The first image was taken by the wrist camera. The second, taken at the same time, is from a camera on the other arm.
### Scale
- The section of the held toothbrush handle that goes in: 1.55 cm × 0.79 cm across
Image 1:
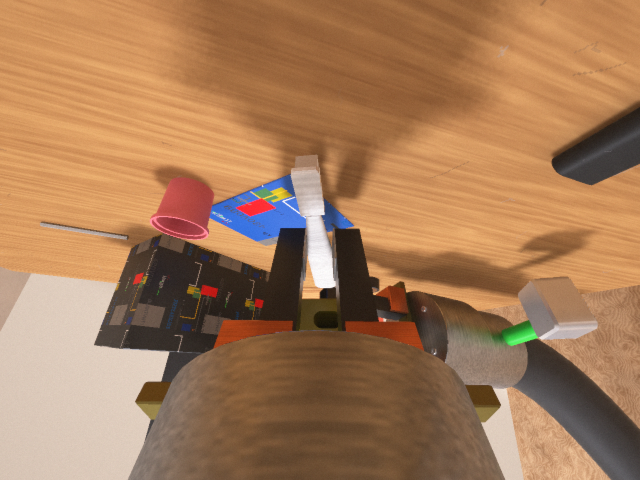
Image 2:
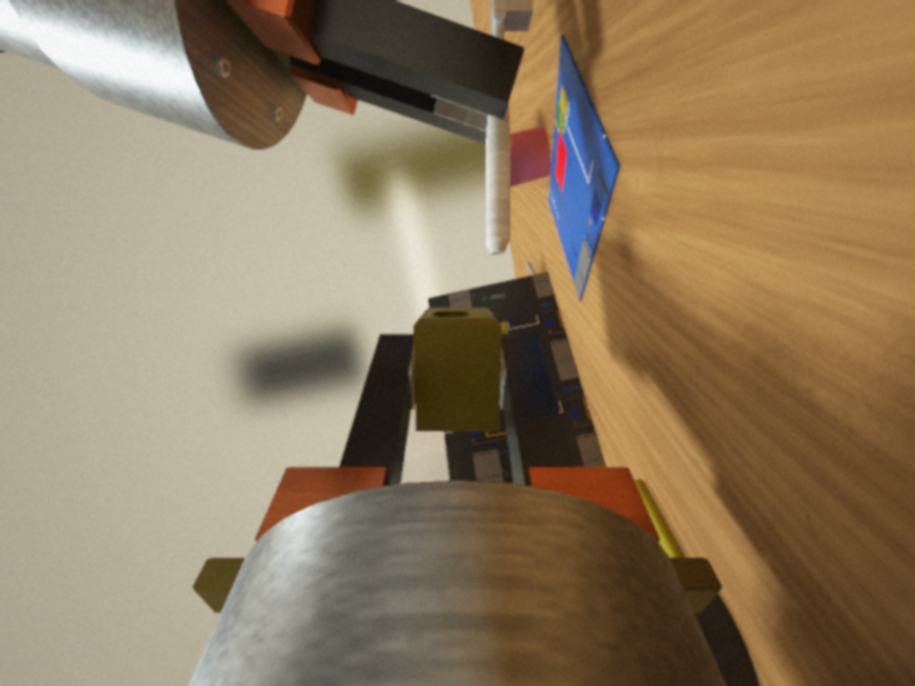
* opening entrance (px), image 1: [327, 319]
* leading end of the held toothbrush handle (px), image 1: [326, 284]
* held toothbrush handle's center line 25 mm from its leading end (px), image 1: [323, 266]
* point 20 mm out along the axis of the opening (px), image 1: [328, 309]
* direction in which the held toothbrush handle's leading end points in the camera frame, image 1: [0.10, 0.58, 0.81]
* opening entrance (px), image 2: [451, 313]
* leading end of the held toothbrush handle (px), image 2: [497, 253]
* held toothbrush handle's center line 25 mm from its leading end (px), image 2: [497, 181]
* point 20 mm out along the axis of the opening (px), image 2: [450, 257]
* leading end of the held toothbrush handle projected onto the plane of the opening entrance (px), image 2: [496, 313]
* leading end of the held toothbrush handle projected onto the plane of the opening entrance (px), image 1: [325, 297]
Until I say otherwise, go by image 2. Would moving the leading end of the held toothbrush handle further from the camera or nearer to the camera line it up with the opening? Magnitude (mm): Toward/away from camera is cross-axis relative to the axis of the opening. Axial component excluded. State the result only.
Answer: 2 mm nearer
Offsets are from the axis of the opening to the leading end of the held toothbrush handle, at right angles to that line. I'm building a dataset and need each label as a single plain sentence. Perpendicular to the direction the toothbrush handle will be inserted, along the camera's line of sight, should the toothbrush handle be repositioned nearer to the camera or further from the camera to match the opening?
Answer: It should be repositioned nearer to the camera.
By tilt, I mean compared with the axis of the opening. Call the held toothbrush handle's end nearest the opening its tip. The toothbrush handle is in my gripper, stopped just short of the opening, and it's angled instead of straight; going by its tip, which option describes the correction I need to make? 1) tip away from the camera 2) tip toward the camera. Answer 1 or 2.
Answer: 1
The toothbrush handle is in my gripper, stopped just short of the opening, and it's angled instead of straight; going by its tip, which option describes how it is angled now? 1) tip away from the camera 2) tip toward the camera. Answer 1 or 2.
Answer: 2
